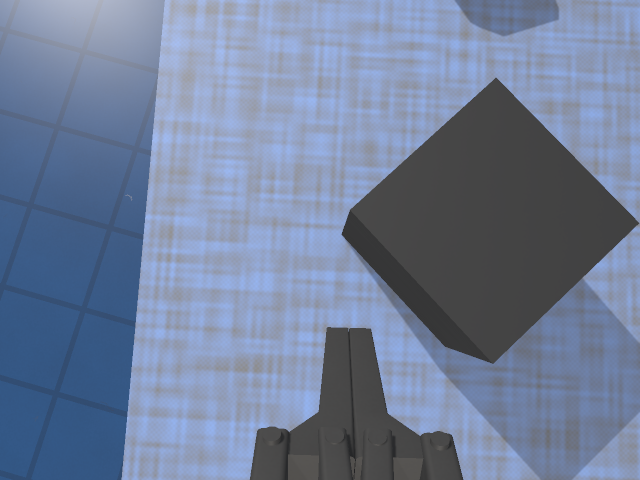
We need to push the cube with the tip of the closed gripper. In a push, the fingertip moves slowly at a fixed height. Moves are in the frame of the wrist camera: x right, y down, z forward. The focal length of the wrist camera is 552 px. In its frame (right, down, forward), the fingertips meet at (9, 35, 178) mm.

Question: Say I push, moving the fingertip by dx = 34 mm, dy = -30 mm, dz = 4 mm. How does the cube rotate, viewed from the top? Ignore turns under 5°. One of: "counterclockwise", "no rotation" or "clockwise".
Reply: no rotation
